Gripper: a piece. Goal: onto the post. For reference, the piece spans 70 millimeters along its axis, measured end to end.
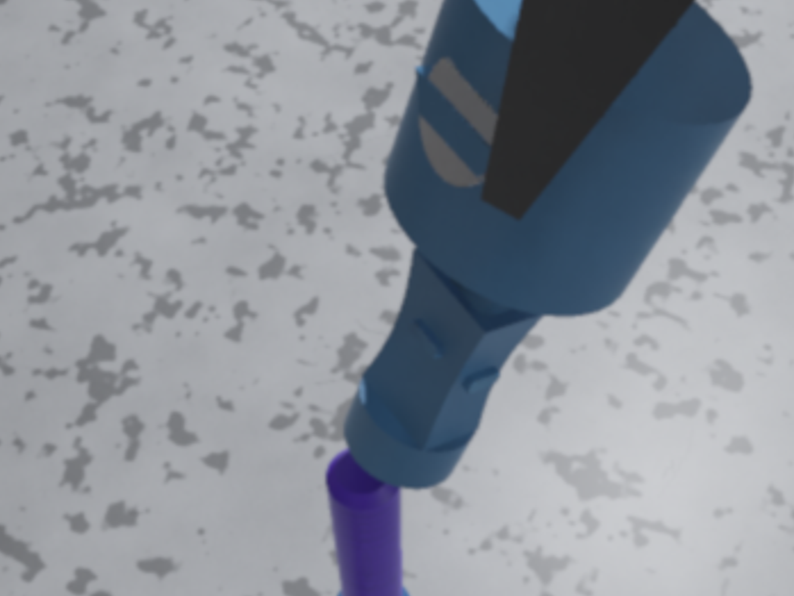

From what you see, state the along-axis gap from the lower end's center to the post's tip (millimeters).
4.6 mm
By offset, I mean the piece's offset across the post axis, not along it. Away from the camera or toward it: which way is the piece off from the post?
away
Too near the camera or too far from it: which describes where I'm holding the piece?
Too far from it.
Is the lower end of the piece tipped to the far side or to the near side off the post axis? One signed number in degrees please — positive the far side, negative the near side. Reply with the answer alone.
-7
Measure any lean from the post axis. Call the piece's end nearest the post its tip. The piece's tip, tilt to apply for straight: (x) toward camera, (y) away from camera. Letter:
y
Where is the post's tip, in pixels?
(362, 470)
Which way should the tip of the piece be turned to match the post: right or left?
Right
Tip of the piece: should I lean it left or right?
Right.
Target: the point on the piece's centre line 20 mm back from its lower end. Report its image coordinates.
(443, 356)
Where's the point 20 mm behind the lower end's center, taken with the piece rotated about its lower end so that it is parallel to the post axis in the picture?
(400, 365)
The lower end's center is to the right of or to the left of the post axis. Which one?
Right
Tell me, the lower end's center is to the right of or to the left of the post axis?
Right
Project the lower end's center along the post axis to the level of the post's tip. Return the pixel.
(400, 457)
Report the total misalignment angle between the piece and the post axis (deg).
21 degrees
